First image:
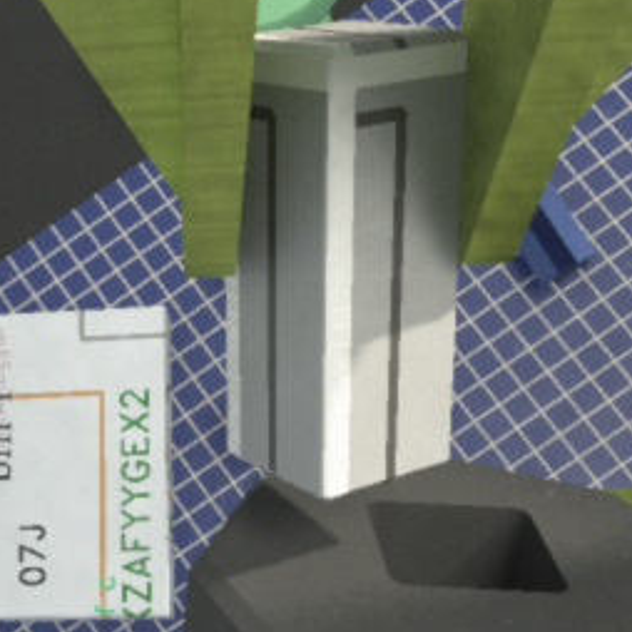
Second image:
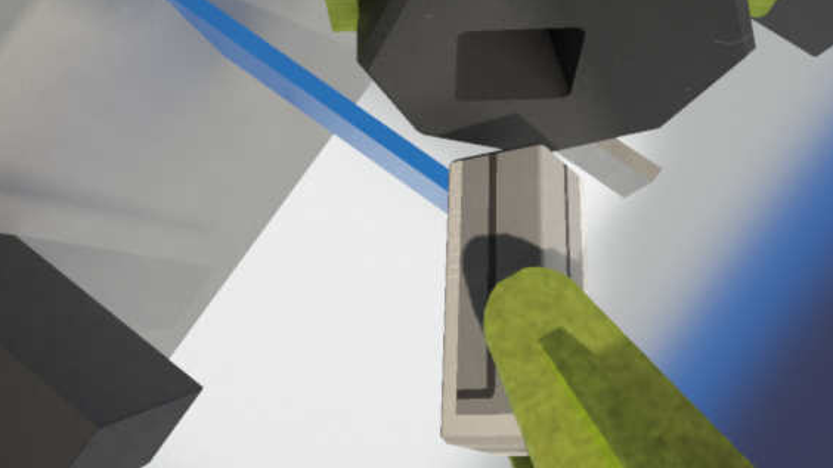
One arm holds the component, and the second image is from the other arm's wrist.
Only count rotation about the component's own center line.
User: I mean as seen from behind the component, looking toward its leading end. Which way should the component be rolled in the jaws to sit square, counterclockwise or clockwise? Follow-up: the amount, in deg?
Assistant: 32° clockwise
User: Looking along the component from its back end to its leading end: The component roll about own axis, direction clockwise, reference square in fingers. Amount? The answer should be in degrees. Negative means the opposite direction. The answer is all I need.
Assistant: -32
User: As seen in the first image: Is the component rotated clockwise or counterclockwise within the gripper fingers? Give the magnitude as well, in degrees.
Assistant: 32° counterclockwise
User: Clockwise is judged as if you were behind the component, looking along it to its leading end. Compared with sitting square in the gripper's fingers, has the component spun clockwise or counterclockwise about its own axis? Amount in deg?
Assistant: 32° counterclockwise
